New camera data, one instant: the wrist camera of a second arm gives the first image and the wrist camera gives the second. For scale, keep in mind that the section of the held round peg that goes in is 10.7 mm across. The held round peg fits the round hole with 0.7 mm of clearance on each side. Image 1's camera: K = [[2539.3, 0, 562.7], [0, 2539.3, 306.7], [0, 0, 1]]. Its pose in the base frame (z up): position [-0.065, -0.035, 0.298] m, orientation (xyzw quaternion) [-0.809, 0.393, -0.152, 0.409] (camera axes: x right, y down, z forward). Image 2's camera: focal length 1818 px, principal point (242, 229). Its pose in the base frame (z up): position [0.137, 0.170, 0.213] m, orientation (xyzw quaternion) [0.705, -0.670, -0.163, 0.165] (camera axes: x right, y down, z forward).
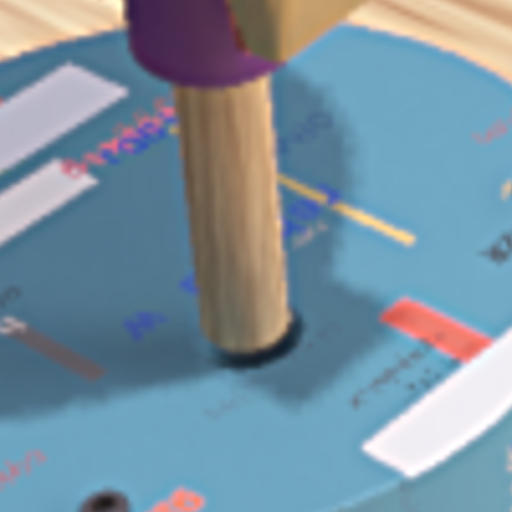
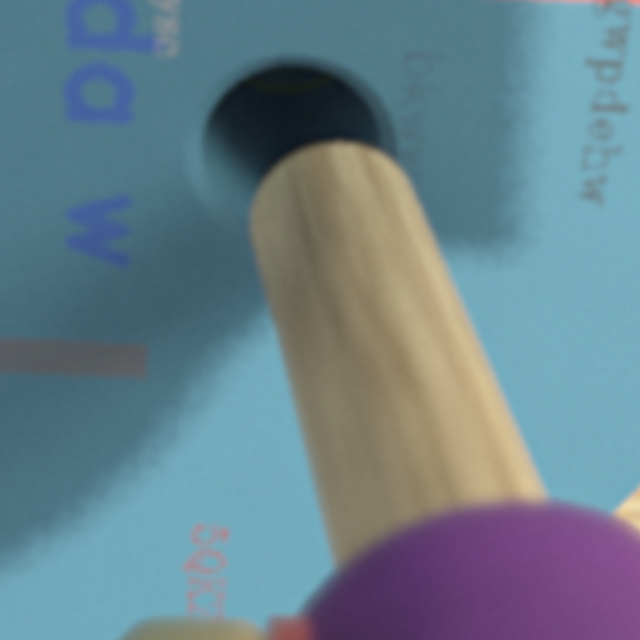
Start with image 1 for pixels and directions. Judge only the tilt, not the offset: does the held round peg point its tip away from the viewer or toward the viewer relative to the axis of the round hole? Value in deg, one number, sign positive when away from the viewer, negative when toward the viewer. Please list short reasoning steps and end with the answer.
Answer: If it were straight, the held round peg would be seen about 52° from end-on
It's seen about 46° from end-on
Its tail end leans 52 - 46 = 6° toward the viewer, so its tip points away from the viewer
Answer: 6

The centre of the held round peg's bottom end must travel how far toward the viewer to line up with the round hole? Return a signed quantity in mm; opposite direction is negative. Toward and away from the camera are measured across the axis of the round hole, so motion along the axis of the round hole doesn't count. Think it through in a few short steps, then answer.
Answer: Image 1: tip at (245, 329), round hole at (248, 334)
Image 2: tip at (329, 208), round hole at (291, 154)
Let g be the gap along the axis, d the offset away from image 1's camera, and s the offset to the right in image 1
s ≈ -0.2 mm
In image 1 it looks 0.6 mm out along the axis: 0.79 g + 0.61 d = 0.6
In image 2 it looks 3.6 mm out along the axis: 0.41 g - 0.61 d - 0.67 s = 3.6
Solving: g = 3.4 mm, d = -3.4 mm
Answer: -3.4

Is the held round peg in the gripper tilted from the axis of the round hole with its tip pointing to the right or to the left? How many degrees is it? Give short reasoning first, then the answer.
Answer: Tip at (245, 329)
30 mm back along its center line: (226, 140)
If it were straight, that would be at (205, 127)
The difference has a component of 17.5 px to the right
At about 8.77 px/mm, that's 17.5 / 8.77 = 2.0 mm
Its tail end leans asin(2.0 / 30) = 4° that way, so its tip points to the left
Answer: 4° left
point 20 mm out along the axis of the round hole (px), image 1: (222, 204)
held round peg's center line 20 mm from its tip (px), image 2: (385, 371)
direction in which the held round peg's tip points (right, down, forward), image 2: [-0.11, -0.46, 0.88]
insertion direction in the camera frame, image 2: [0.01, -0.45, 0.89]
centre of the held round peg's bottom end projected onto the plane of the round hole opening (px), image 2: (327, 186)
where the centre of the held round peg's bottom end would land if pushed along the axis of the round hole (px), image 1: (249, 350)
